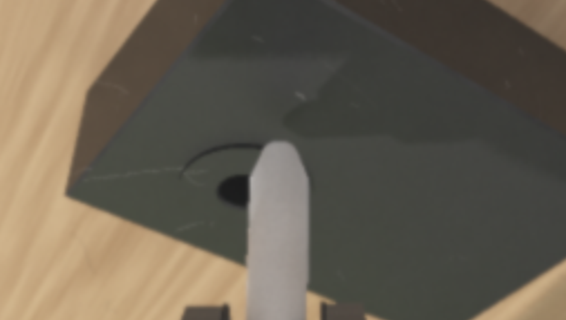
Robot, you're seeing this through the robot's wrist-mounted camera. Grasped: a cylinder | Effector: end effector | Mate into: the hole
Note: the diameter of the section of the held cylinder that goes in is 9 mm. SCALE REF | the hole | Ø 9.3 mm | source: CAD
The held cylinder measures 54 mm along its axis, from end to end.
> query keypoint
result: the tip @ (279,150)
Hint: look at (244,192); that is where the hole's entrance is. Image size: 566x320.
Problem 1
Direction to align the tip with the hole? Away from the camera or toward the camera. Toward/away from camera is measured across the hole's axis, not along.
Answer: away
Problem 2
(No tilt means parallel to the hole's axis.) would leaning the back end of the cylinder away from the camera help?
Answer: no
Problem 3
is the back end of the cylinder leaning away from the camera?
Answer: yes
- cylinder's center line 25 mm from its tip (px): (276,292)
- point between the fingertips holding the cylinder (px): (275,318)
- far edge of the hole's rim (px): (244,209)
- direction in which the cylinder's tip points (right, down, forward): [-0.01, -0.84, 0.55]
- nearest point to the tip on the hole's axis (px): (243,212)
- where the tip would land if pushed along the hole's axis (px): (280,130)
